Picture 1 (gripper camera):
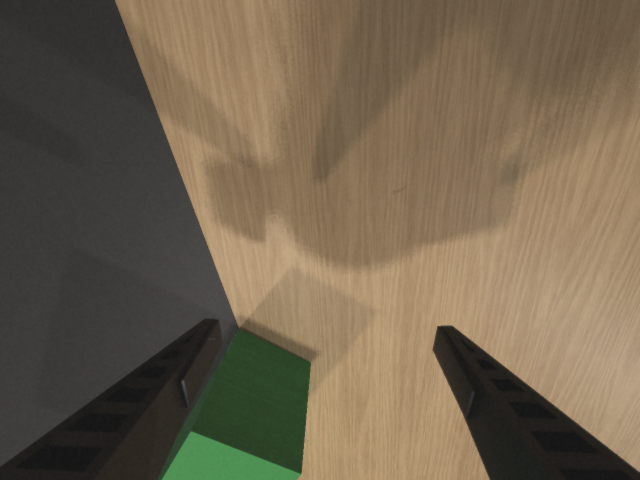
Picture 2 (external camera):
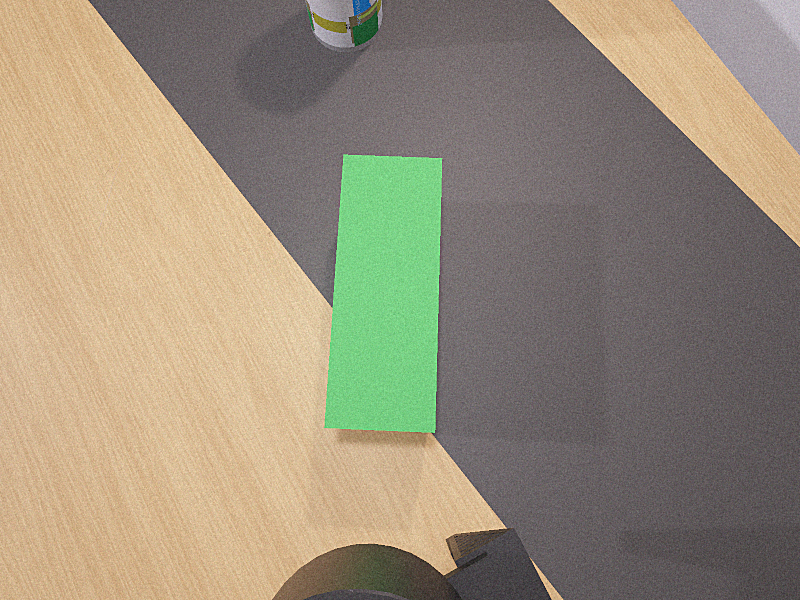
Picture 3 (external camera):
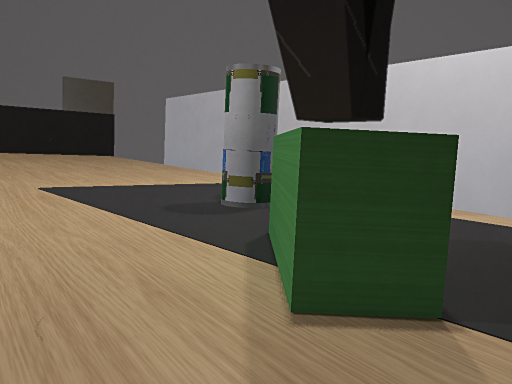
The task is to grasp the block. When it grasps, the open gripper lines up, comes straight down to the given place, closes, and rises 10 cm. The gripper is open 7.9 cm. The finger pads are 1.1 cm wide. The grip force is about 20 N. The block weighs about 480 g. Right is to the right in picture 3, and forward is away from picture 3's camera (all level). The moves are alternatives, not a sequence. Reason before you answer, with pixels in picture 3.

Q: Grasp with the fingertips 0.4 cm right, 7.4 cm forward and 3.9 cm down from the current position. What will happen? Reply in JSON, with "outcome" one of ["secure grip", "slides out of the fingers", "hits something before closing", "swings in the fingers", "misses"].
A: Open fingertips: (304, 263) and (461, 245)
Their height above the table: 2.3 cm
Way in: clear.
The fingers overlap it by 4.3 cm from their tips.
They meet a corner or a slope.
That's too steep for friction to hold.
Answer: {"outcome": "slides out of the fingers"}

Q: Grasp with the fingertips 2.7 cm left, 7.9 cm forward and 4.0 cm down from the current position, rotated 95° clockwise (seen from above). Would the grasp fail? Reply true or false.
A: Open fingertips: (256, 227) and (378, 277)
Their height above the table: 2.3 cm
Way in: clear.
The fingers overlap it by 4.3 cm from their tips.
They meet a corner or a slope.
That's too steep for friction to hold.
Answer: true
